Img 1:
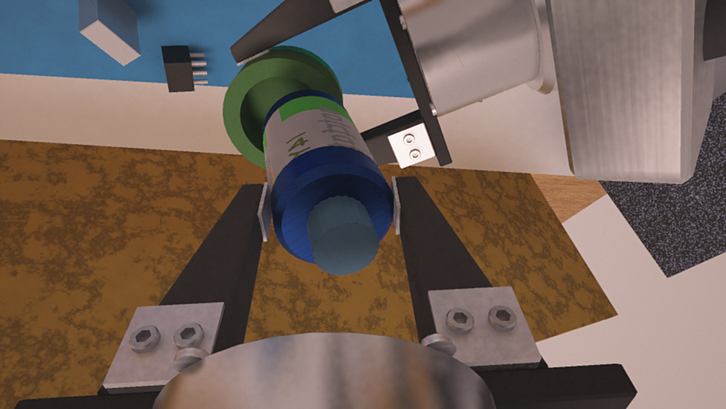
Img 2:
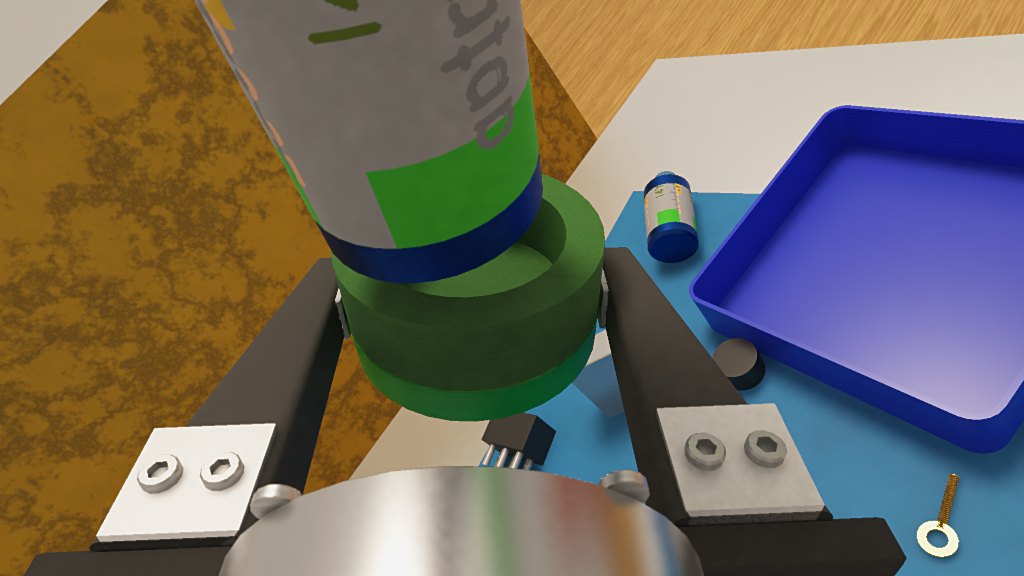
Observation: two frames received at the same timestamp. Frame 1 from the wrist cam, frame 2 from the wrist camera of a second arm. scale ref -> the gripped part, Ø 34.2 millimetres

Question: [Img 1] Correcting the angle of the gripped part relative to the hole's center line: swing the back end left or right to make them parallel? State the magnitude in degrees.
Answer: left, 12 deg

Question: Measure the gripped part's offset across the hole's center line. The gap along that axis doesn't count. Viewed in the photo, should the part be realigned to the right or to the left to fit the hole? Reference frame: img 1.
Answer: Left

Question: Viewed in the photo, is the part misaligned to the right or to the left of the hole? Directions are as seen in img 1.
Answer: Right
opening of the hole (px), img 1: (283, 119)
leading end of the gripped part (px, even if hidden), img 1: (307, 131)
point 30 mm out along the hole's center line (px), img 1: (274, 150)
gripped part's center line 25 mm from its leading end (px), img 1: (317, 161)
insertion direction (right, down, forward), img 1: [-0.05, -0.53, 0.85]
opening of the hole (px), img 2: (468, 232)
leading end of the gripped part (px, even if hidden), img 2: (435, 206)
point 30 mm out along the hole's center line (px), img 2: (455, 66)
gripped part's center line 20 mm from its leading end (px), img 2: (399, 94)
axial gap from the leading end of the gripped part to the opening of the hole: 11.8 mm
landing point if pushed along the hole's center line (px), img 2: (442, 265)
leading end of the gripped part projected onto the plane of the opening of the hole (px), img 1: (309, 120)

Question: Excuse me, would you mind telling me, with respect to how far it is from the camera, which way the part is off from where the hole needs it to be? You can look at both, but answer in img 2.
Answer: Too near the camera

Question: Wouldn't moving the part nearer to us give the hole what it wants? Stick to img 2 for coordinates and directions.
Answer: No
